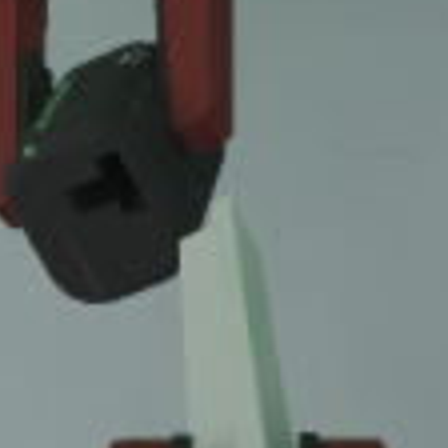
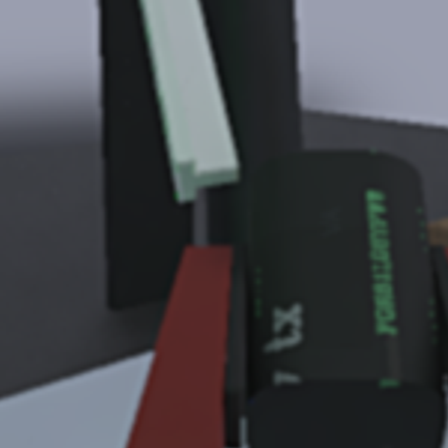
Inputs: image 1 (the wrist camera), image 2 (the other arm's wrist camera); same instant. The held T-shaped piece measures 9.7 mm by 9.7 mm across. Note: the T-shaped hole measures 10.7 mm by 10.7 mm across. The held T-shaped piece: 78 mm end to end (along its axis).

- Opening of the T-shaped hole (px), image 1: (102,191)
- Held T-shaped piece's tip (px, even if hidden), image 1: (214,235)
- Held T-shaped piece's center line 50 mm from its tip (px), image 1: (230,389)
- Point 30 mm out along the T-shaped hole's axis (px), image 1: (57,284)
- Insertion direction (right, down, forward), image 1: [0.18, -0.37, 0.91]
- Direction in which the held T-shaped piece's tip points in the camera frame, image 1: [0.00, -0.28, 0.96]
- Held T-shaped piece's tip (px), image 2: (208,179)
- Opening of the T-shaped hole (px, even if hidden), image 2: (310,186)
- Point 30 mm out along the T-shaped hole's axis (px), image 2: (306,45)
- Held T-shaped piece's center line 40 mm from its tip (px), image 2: (171,11)
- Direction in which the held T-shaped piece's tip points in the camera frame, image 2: [0.19, 0.65, -0.74]
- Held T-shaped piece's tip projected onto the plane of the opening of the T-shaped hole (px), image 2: (205,227)
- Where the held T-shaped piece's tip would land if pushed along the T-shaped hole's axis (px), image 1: (223,208)

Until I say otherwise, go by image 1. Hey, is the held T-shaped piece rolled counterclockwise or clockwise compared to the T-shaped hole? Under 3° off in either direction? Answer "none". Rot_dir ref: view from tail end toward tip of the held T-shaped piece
none

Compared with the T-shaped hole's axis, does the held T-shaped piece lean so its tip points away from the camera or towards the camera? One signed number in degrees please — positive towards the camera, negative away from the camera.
-9.2

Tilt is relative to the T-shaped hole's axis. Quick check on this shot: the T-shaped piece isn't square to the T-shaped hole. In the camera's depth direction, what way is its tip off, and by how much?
Away from the camera, 9.2°

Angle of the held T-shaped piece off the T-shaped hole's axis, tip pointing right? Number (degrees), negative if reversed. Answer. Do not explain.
-7.6

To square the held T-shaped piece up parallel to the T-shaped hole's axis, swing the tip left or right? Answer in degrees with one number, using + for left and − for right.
-7.6

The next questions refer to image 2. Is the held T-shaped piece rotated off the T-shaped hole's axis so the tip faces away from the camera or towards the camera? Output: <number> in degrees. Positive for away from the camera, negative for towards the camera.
0.5

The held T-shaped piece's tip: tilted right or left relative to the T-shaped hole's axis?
Right

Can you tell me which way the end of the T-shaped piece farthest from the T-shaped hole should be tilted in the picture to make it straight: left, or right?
Right
